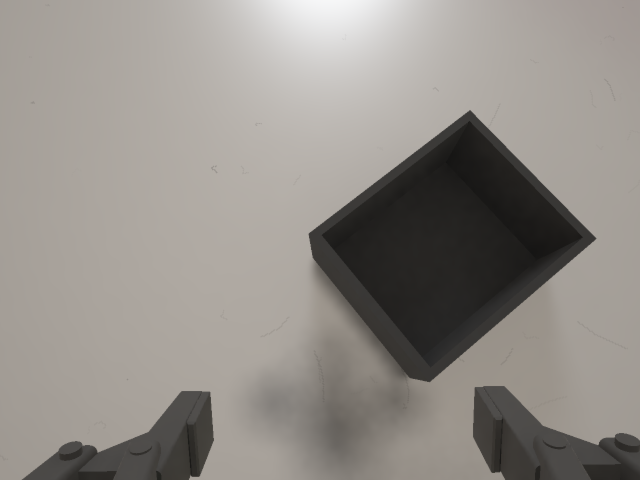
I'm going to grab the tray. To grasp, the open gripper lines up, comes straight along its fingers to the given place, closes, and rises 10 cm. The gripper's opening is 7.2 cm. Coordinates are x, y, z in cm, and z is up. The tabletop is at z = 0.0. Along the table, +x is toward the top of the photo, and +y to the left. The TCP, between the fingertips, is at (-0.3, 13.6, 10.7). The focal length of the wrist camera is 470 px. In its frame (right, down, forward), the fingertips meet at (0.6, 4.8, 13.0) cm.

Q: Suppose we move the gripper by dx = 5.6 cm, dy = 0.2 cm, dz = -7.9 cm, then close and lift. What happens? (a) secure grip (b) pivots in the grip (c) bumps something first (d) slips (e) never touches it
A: a

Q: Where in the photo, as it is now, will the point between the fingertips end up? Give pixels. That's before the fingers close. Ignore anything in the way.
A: (332, 269)

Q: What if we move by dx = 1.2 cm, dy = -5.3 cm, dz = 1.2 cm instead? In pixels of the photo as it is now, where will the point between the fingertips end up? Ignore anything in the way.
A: (549, 371)

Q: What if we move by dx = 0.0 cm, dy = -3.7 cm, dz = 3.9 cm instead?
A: (537, 435)

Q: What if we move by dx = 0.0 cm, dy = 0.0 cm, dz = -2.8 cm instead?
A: (340, 404)
